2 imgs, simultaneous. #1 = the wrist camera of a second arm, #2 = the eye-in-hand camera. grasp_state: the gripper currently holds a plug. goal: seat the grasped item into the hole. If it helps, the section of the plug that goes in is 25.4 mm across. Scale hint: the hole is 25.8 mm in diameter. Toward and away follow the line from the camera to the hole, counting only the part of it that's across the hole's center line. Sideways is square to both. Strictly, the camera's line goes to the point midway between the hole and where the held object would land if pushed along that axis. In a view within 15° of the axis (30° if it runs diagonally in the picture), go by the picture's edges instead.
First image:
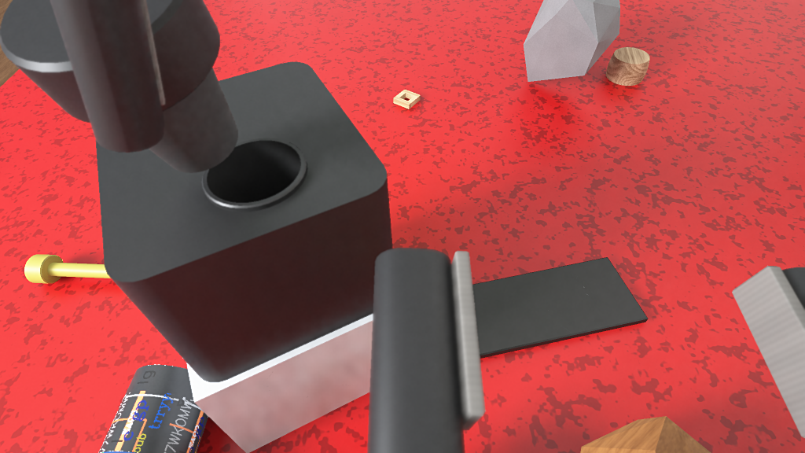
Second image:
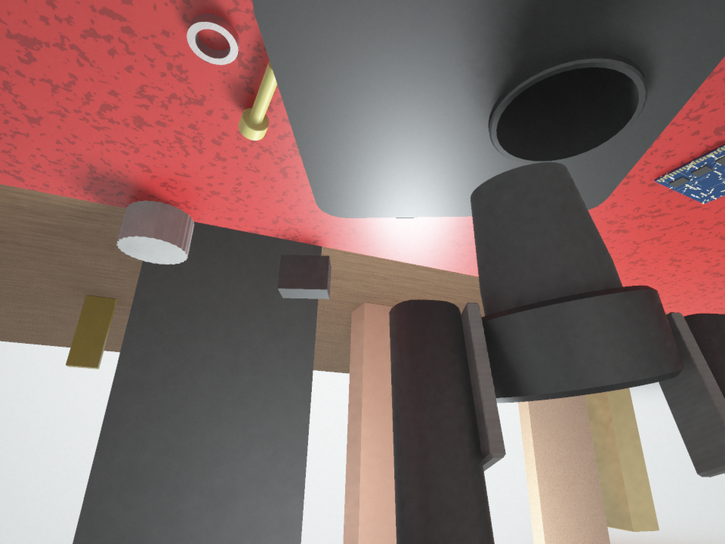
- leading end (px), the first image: (201, 141)
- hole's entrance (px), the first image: (254, 169)
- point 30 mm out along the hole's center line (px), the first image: (217, 69)
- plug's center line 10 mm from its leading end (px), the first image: (181, 116)
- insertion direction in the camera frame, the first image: [0.04, 0.67, 0.74]
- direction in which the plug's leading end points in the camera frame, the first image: [0.10, 0.47, 0.87]
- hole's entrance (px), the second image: (563, 120)
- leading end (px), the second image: (517, 186)
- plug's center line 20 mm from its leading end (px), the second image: (542, 275)
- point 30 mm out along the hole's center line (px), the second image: (591, 257)
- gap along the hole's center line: 8.5 mm
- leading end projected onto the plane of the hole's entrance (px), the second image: (512, 154)
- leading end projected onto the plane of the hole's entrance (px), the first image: (212, 165)
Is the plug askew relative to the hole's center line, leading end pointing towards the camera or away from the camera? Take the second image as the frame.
towards
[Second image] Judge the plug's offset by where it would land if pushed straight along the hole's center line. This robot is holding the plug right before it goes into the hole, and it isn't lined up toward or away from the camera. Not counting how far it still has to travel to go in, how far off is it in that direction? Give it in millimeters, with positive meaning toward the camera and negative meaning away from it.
-6.6 mm
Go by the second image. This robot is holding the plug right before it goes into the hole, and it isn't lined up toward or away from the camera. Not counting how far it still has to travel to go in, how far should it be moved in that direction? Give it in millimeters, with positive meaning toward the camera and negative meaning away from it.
+6.6 mm
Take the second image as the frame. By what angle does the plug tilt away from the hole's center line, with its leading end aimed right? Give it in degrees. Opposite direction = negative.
-6
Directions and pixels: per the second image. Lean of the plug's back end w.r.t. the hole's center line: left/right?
right
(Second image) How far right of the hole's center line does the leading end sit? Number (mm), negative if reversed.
-10.6
